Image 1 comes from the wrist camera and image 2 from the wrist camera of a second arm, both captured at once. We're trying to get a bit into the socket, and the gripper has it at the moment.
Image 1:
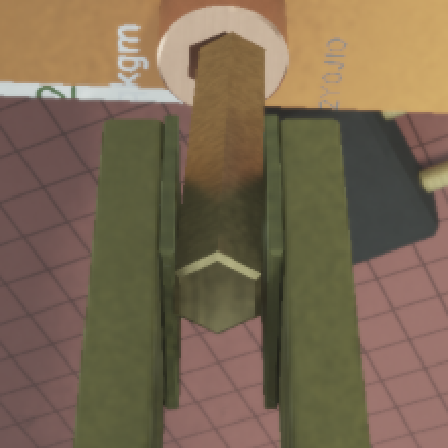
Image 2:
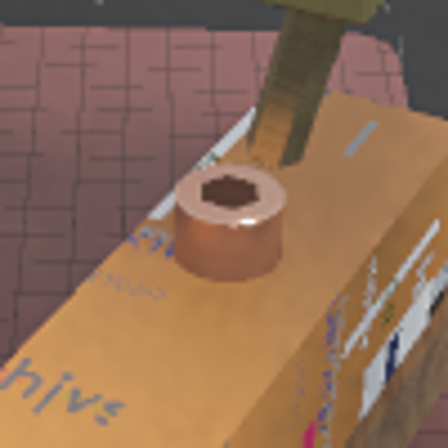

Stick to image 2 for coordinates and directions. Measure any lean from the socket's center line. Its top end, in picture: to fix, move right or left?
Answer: left

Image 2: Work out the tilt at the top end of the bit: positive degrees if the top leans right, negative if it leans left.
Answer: +12°

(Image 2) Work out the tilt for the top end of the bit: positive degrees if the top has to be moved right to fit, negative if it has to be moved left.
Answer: -12°

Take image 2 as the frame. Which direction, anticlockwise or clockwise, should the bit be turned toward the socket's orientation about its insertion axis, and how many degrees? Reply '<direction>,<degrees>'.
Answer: clockwise,3

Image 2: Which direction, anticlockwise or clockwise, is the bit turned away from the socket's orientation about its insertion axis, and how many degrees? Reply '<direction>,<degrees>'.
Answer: anticlockwise,3

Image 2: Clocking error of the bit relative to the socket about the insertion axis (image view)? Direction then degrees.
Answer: CCW 3 deg

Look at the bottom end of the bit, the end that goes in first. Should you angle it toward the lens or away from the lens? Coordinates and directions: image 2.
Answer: toward

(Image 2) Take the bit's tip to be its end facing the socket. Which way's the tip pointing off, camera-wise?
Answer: Away from the camera.

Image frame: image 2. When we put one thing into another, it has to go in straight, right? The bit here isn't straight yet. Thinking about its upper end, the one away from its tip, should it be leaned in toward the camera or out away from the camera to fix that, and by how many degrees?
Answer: Out away from the camera, 2 degrees.

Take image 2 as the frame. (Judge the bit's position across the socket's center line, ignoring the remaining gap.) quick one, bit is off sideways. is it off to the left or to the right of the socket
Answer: to the right

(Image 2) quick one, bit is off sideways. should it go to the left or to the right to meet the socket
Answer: to the left

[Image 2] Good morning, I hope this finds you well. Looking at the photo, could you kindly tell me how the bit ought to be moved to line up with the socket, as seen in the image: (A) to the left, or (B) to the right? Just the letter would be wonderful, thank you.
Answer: A

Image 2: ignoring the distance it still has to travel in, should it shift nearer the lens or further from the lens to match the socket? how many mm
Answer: further from the lens, 3.3 mm

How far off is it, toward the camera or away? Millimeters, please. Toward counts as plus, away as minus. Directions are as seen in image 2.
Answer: +3.3 mm
